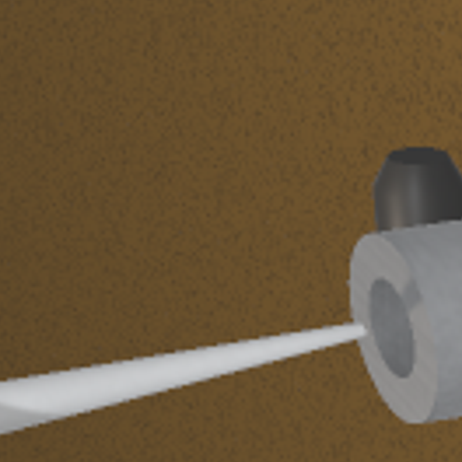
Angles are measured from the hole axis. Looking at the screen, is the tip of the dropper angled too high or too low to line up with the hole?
Too high
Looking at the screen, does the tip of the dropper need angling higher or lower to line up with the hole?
Lower
